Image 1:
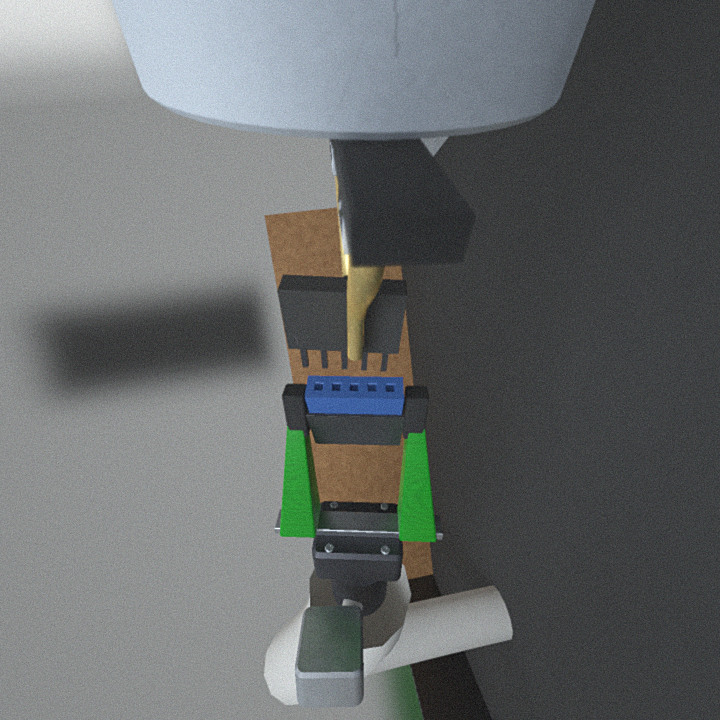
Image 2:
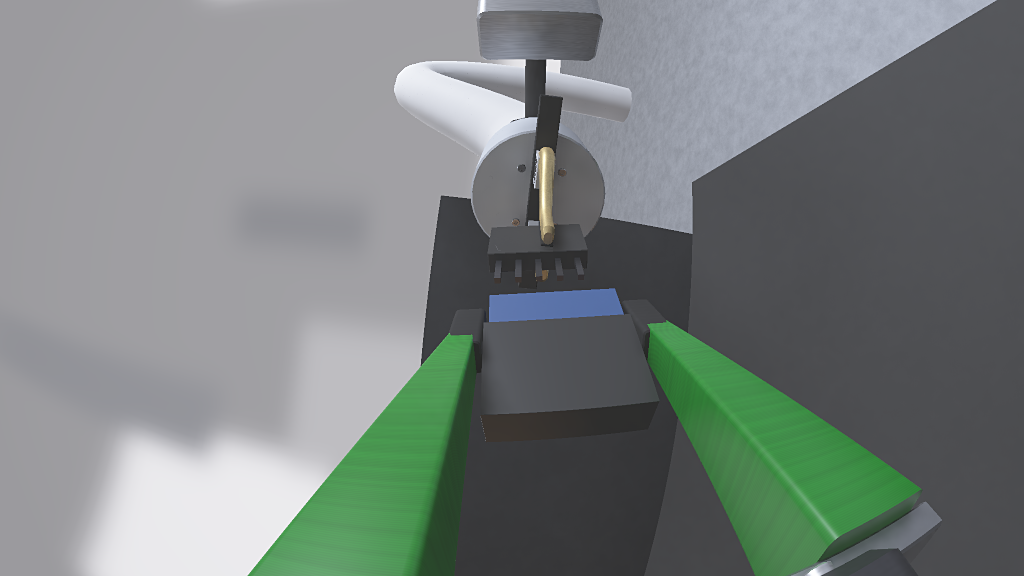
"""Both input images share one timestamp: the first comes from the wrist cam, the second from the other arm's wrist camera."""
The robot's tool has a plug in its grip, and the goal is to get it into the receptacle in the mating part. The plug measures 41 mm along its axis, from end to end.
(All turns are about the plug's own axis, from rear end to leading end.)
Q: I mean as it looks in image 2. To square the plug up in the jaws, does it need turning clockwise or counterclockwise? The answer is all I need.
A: clockwise
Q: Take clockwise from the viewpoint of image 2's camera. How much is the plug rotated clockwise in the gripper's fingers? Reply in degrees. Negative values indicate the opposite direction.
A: -9
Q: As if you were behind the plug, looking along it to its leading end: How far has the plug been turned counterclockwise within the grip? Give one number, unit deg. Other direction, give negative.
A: -9
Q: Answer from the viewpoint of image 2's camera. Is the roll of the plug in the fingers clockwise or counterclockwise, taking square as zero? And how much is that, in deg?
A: counterclockwise, 9°
